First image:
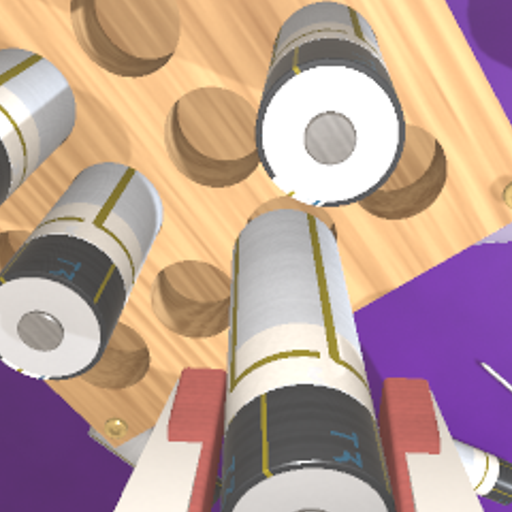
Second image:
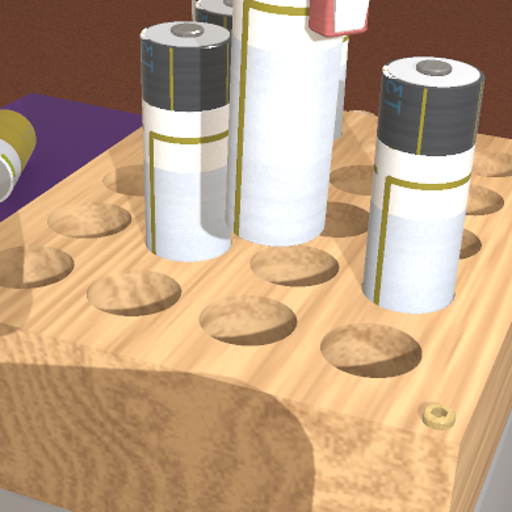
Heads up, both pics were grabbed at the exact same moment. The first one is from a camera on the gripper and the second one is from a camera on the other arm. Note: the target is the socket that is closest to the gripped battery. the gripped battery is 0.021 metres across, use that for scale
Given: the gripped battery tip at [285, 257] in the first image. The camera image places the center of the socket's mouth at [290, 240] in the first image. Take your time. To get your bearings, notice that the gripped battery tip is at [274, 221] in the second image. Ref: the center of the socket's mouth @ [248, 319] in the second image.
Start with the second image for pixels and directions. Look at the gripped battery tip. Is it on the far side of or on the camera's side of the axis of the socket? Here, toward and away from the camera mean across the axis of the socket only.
Far side

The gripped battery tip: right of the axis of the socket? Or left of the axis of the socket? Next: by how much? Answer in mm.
Right, 5.0 mm

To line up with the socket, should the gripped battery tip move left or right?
Left

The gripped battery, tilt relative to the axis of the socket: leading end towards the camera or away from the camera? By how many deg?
Away, 4.2°
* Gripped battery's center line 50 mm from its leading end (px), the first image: [299, 419]
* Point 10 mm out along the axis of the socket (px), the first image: [289, 259]
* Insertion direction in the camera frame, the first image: [0.02, -0.53, 0.85]
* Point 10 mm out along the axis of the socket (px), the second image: [249, 279]
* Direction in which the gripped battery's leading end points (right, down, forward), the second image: [-0.05, 0.81, 0.58]
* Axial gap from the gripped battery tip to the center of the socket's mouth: 22.0 mm
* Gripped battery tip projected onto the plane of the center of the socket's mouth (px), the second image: [271, 311]
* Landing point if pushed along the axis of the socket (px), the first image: [288, 214]

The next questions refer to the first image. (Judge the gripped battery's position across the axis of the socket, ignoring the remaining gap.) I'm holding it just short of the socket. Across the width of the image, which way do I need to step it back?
To the right.

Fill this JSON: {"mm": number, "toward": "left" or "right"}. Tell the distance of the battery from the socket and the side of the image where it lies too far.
{"mm": 0.8, "toward": "left"}
